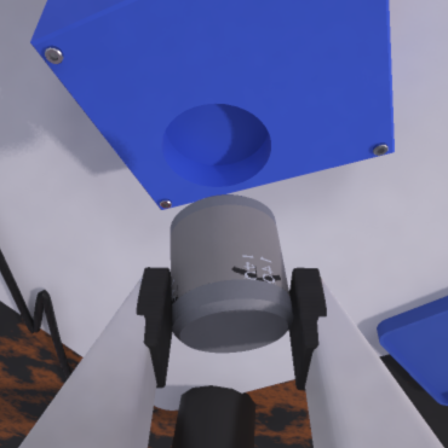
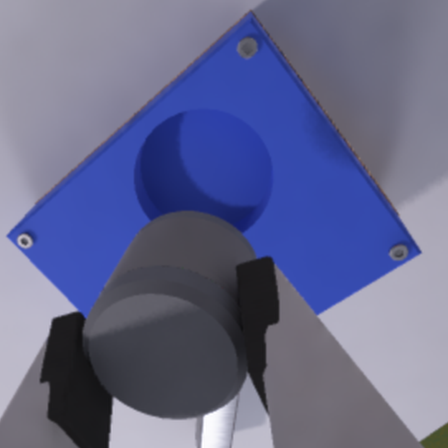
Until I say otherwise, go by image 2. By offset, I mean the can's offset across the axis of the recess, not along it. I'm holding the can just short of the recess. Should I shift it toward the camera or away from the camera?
I should shift it toward the camera.
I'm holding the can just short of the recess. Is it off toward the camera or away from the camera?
It's off away from the camera.
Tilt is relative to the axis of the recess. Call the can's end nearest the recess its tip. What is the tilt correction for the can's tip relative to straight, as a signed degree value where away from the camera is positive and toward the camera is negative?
+3°
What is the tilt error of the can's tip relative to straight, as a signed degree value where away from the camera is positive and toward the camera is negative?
-3°
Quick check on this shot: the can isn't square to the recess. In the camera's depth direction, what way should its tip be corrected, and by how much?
Away from the camera, 3°
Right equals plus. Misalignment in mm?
2 mm
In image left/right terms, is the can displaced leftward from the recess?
No
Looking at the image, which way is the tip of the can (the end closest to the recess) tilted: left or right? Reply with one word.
right
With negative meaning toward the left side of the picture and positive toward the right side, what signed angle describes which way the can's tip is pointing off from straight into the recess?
+4°
